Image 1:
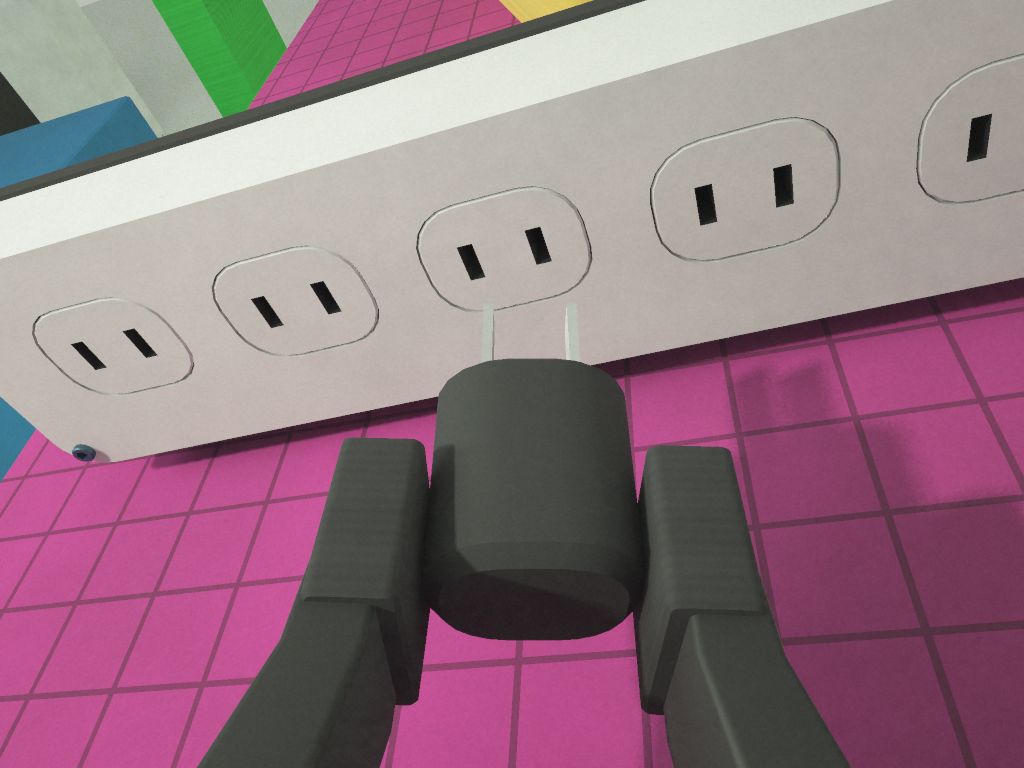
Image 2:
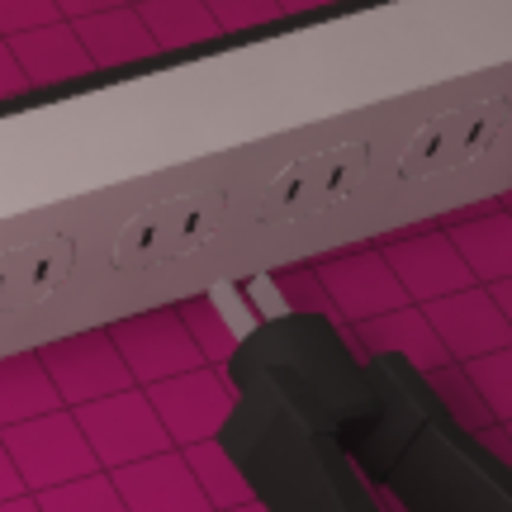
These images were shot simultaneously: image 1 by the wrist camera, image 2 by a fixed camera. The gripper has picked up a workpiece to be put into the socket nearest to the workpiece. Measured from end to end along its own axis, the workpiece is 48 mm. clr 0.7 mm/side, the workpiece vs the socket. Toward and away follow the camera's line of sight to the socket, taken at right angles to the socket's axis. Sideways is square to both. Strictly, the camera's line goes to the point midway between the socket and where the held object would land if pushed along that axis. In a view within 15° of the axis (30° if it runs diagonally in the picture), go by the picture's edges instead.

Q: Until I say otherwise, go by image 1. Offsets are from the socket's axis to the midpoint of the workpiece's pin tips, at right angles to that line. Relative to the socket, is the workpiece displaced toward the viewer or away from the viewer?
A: Toward the viewer
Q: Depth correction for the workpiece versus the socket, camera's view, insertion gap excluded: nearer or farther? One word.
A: farther
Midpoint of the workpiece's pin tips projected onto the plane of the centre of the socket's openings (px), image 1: [531, 238]
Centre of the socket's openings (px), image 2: [169, 230]
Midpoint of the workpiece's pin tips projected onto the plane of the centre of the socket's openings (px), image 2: [190, 218]
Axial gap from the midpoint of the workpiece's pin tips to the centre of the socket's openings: 21.4 mm
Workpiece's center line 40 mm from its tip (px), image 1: [532, 544]
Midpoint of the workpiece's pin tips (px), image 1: [529, 316]
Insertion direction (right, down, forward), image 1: [0.03, -0.71, 0.70]
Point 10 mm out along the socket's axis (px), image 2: [190, 259]
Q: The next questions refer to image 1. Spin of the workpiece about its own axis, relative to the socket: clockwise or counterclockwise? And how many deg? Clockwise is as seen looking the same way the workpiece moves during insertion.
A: Clockwise, 17°
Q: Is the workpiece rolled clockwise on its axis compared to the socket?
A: Yes
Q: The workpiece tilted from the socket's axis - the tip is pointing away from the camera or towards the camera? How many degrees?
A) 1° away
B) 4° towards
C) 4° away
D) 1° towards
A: B
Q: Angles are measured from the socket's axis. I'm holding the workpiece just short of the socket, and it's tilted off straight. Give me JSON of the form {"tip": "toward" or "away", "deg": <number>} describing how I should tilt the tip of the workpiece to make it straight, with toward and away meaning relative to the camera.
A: {"tip": "away", "deg": 4}
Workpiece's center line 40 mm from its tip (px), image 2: [320, 412]
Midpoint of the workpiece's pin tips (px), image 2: [235, 281]
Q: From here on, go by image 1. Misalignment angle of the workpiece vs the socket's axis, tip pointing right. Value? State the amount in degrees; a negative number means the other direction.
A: -1
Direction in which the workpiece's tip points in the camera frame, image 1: [0.01, -0.76, 0.65]
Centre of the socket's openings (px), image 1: [504, 254]
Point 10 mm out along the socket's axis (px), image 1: [502, 288]
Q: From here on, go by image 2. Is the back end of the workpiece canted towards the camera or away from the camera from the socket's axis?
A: Away
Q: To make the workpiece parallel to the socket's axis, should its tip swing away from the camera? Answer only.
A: Yes
